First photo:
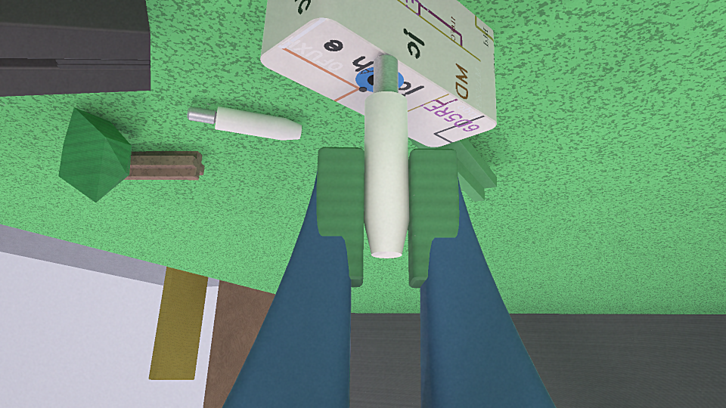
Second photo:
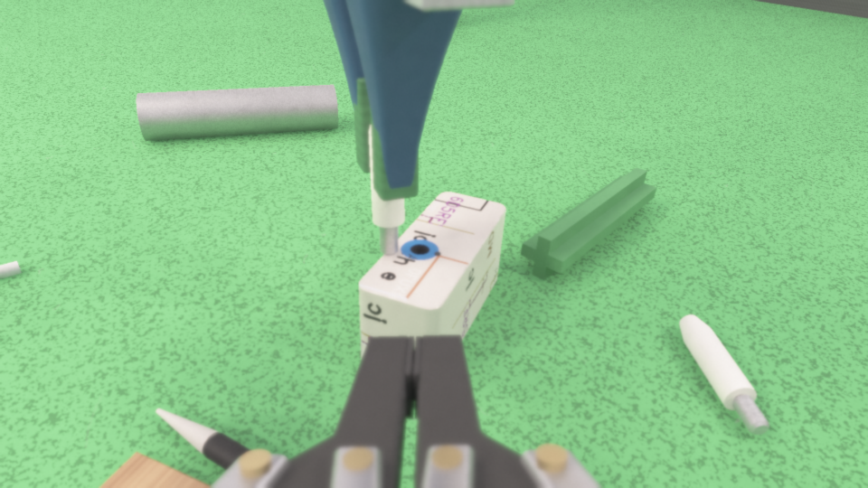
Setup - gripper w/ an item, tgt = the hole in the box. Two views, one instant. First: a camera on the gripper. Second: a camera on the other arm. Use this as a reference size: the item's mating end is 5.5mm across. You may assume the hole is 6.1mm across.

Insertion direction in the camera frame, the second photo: [-0.04, 0.84, 0.54]
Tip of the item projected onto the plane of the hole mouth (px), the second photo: (389,252)
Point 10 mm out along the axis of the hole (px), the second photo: (421,221)
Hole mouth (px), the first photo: (379,80)
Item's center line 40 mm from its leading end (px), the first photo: (386,230)
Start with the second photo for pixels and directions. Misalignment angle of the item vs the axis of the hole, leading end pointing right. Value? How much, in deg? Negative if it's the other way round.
1
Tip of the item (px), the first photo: (385,59)
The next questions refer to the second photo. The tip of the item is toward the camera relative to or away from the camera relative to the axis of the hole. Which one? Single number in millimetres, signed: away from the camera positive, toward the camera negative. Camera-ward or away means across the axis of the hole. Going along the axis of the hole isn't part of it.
-2.1
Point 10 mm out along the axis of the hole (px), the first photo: (378,117)
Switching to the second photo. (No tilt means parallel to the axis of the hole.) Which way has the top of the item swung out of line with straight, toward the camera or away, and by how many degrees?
Away from the camera, 2°
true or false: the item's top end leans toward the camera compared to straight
false
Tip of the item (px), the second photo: (389,252)
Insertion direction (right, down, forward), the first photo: [0.05, -0.95, 0.30]
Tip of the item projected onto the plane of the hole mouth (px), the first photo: (385,58)
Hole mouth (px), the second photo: (419,249)
